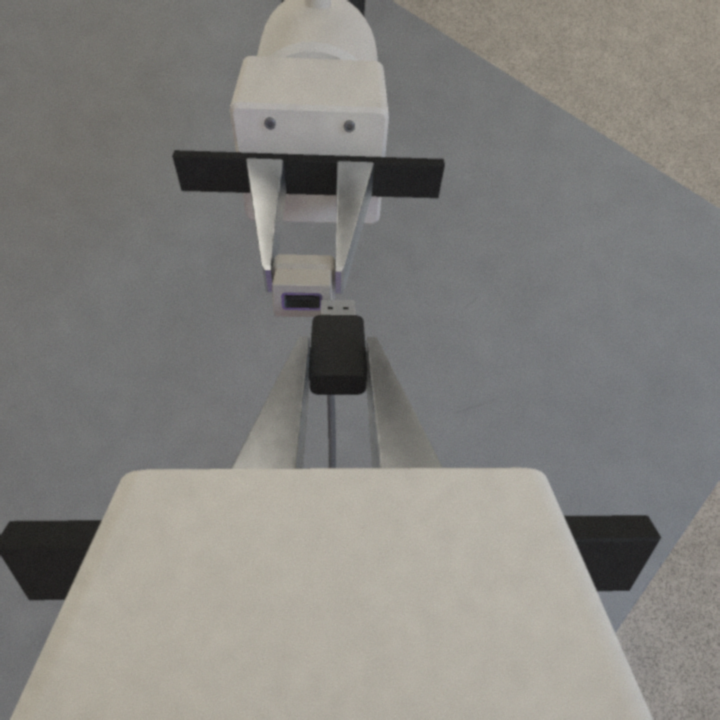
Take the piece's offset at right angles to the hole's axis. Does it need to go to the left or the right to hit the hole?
left
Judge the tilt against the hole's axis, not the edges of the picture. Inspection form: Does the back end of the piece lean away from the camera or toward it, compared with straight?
The back end leans 3° away from the camera.
